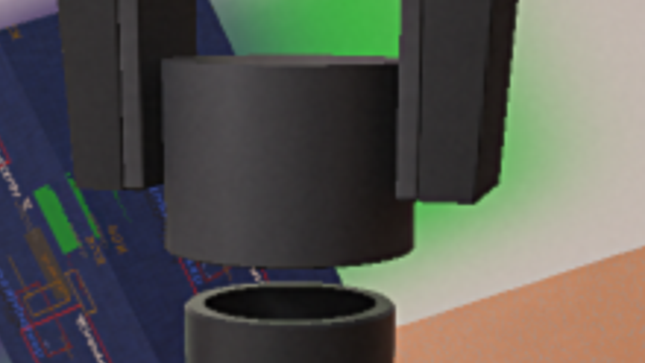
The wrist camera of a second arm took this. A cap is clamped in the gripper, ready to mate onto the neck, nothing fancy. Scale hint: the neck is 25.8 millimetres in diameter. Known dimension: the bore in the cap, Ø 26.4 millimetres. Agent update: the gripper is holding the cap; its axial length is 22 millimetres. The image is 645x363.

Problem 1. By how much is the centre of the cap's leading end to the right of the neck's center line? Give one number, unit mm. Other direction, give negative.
0.0
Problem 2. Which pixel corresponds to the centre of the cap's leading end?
[290, 247]
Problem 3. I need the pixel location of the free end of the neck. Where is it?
[290, 301]
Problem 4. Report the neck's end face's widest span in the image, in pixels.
203
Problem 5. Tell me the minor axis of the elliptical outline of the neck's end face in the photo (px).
43
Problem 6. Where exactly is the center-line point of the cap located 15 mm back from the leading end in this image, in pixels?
[290, 121]
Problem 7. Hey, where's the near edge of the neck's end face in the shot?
[290, 324]
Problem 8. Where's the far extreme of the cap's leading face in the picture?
[290, 227]
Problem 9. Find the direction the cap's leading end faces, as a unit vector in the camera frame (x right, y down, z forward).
[0.00, 0.96, 0.26]
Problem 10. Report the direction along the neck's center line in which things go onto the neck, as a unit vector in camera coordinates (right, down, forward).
[0.00, 0.96, 0.26]
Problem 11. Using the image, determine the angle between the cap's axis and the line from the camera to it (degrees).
80
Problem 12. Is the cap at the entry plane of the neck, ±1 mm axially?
no
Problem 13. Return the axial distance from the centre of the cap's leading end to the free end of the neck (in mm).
6.8
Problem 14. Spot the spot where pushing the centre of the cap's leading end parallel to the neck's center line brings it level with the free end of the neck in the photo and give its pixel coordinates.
[290, 301]
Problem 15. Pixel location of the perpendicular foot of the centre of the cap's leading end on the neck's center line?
[290, 247]
